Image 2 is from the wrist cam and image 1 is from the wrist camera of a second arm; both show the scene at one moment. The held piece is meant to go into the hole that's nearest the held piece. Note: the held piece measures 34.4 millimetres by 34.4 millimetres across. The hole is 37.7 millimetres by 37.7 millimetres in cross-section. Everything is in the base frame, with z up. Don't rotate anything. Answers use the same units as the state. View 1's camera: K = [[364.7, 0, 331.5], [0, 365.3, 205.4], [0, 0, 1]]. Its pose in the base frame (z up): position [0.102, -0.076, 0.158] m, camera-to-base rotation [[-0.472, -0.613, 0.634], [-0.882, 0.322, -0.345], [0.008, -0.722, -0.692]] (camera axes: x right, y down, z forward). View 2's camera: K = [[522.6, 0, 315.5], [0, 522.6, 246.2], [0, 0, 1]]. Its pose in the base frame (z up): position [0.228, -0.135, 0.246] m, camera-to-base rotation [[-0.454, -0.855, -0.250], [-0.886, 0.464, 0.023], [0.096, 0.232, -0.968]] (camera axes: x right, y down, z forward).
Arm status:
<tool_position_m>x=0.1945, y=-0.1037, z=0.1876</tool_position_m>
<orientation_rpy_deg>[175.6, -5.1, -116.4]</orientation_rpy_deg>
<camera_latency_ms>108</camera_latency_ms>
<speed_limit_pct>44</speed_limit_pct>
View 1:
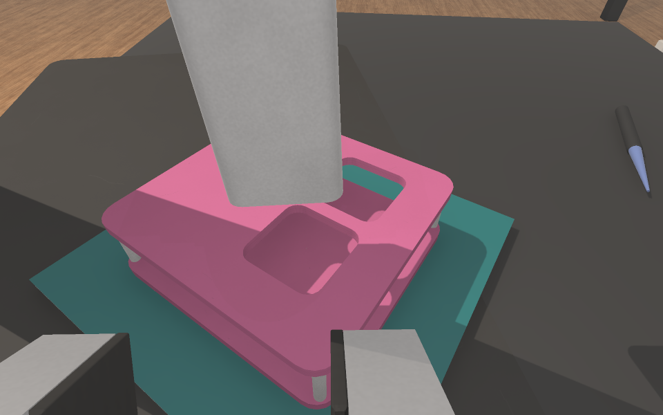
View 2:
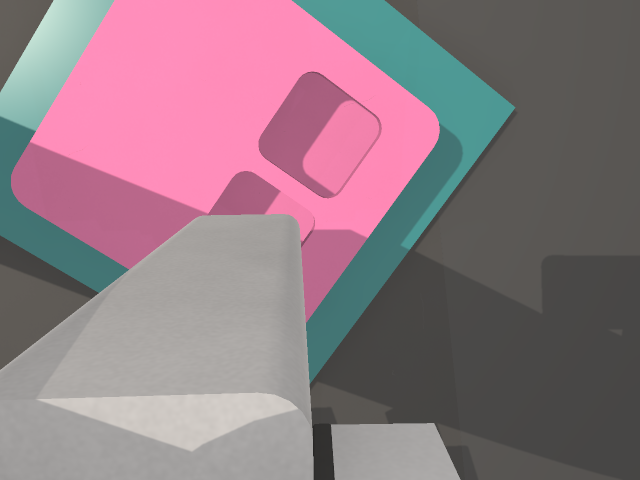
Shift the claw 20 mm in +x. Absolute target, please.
x=0.2145, y=-0.1037, z=0.1876
